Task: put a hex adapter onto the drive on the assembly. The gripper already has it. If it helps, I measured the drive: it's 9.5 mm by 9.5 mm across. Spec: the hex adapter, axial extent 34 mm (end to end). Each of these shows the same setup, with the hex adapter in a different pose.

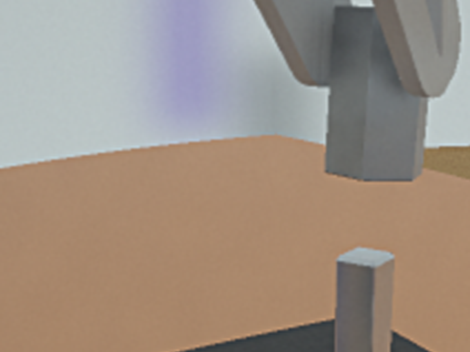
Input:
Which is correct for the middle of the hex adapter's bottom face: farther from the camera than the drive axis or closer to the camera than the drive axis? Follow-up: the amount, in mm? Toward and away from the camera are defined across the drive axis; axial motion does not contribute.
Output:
0.8 mm closer

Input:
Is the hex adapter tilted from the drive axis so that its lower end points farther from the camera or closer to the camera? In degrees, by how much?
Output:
0.4° closer
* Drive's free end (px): x=365, y=253
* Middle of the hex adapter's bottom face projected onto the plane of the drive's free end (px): x=371, y=254
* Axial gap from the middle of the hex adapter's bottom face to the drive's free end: 17.3 mm

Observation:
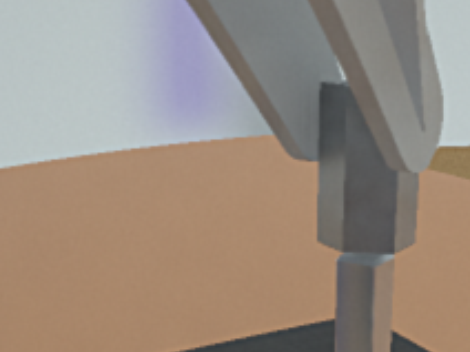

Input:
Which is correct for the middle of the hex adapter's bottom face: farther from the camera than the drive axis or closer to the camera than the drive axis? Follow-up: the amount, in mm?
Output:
0.0 mm

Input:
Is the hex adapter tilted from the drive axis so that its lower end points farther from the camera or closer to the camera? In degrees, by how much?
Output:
0.2° farther
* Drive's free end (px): x=365, y=253
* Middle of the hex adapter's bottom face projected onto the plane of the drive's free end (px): x=365, y=253
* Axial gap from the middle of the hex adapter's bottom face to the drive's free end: 2.3 mm

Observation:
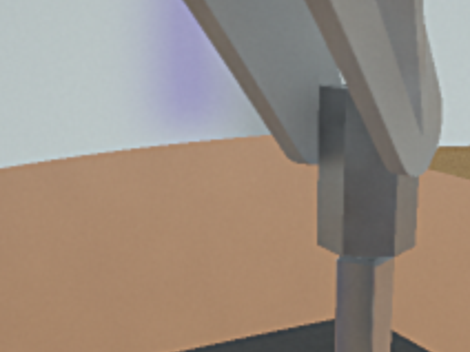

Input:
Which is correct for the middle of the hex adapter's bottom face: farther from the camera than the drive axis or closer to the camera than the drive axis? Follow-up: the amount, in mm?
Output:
0.0 mm

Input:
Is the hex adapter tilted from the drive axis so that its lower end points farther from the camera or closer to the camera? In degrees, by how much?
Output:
0.0°
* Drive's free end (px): x=365, y=253
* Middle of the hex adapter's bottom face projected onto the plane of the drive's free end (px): x=365, y=253
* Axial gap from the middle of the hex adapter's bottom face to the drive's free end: 1.6 mm

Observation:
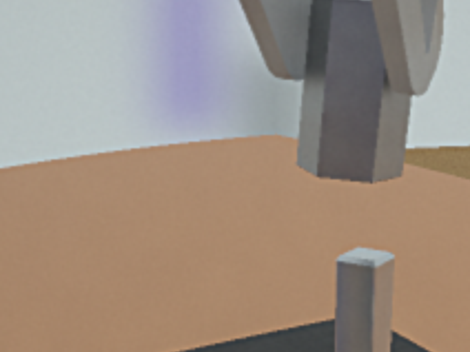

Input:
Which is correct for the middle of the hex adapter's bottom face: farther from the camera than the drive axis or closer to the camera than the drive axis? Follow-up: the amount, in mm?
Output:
7.6 mm closer

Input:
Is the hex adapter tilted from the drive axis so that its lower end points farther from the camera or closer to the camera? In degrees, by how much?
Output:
2.0° farther
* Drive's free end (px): x=365, y=253
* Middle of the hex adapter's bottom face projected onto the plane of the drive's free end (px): x=346, y=263
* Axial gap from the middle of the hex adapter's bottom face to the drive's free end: 18.8 mm
